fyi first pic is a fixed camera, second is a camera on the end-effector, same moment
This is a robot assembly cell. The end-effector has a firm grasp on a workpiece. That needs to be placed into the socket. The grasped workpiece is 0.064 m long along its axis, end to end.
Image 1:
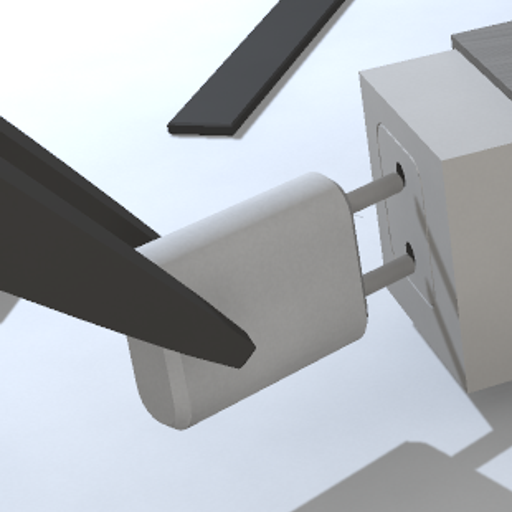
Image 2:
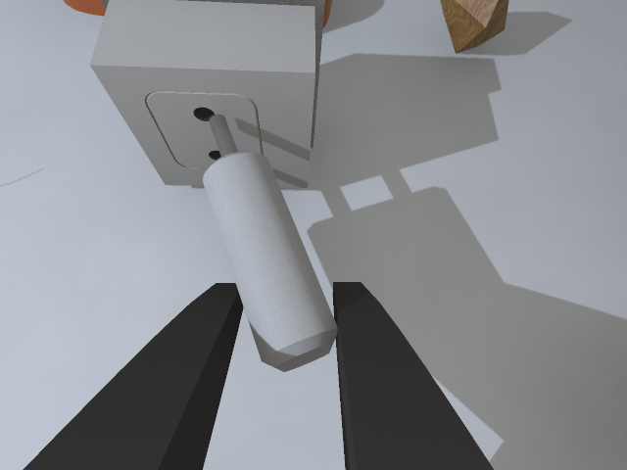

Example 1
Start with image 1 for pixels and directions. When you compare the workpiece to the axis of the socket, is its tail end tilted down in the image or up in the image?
down
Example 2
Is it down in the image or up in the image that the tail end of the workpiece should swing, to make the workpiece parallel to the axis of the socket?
up
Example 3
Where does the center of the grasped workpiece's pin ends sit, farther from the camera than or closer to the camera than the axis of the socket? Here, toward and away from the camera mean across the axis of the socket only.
closer
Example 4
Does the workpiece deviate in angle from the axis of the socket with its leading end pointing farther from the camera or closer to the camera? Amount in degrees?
farther, 19°
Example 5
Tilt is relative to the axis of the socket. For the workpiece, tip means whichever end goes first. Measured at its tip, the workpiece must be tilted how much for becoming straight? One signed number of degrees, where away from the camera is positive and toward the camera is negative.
-19°
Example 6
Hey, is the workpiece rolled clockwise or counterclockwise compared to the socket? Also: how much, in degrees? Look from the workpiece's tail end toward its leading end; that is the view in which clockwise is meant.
counterclockwise, 3°
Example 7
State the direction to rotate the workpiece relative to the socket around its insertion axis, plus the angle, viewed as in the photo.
clockwise, 3°
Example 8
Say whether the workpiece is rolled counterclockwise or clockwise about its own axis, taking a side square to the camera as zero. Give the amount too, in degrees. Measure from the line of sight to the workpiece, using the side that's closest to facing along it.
clockwise, 30°
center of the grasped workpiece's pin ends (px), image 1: (404, 222)
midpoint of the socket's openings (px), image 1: (405, 215)
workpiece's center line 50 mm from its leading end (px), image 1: (207, 317)
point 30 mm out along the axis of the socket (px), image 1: (267, 251)
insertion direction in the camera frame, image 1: [0.89, -0.23, 0.39]
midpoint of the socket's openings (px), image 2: (211, 136)
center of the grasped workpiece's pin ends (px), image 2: (224, 141)
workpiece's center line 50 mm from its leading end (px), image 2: (284, 301)
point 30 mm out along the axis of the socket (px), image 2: (200, 232)
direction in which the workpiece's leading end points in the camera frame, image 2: [-0.37, -0.86, 0.35]
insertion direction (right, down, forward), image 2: [0.00, -0.92, 0.38]
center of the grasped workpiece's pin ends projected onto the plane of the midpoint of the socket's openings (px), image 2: (225, 136)
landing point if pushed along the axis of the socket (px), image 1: (411, 220)
